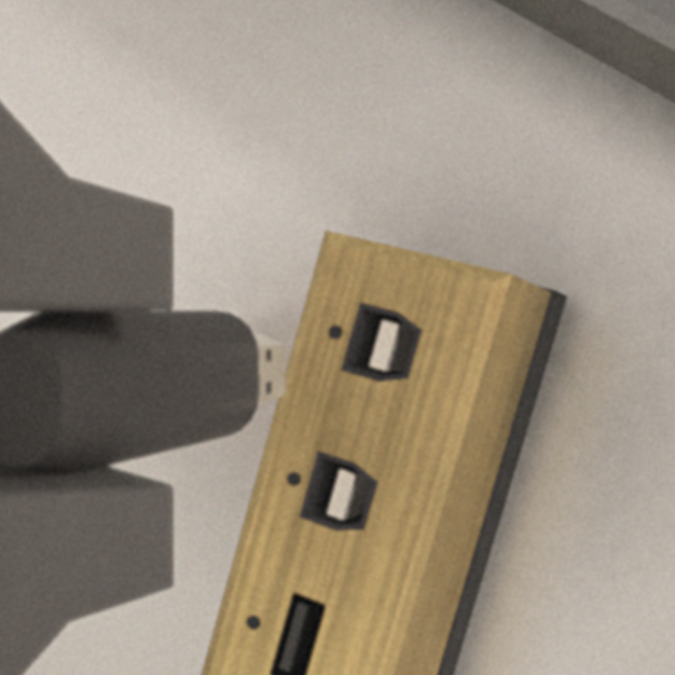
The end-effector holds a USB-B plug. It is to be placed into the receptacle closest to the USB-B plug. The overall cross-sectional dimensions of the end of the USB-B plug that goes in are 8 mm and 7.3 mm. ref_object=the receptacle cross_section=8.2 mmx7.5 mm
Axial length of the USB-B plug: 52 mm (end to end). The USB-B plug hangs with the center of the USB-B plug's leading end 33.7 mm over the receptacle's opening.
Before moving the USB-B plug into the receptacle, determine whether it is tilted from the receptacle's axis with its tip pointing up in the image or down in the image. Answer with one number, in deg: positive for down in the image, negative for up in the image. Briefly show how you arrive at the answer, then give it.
Tip at [254, 368]
50 mm back along its center line: [30, 396]
If it were straight, that would be at [23, 355]
The difference has a component of 39.3 px down in the image
At about 12.8 px/mm, that's 39.3 / 12.8 = 3.1 mm
Its rear end leans asin(3.1 / 50) = 4° that way, so its tip points up in the image
Answer: -4
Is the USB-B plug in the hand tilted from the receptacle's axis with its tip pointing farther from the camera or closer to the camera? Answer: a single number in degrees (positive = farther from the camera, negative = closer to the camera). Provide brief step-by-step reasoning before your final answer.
Tip at [254, 368]
50 mm back along its center line: [30, 396]
If it were straight, that would be at [23, 355]
The difference has a component of 10.2 px closer to the camera
At about 10.94 px/mm, that's 10.2 / 10.94 = 0.9 mm
Its rear end leans asin(0.9 / 50) = 1° that way, so its tip points farther from the camera
Answer: +1
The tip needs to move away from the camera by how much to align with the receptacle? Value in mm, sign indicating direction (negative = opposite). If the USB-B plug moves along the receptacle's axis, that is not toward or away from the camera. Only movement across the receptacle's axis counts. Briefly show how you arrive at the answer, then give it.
Tip at [254, 368], receptacle at [382, 345]
Gap along the axis ≈ 33.7 mm
Pushed straight in, it lands at [343, 373]
Its miss has a component of 35.6 px farther from the camera
Scale that way ≈ 7.35 px/mm
Offset = 35.6 / 7.35 = 4.8 mm
Answer: -4.8
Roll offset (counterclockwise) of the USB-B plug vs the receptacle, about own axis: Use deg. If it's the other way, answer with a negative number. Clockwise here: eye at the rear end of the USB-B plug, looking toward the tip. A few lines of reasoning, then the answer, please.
Across its tip, its midline runs from [254, 333] to [254, 404]
Matched to the receptacle, that would run from [263, 334] to [245, 402]
So it's rolled about 15° counterclockwise
Answer: +15
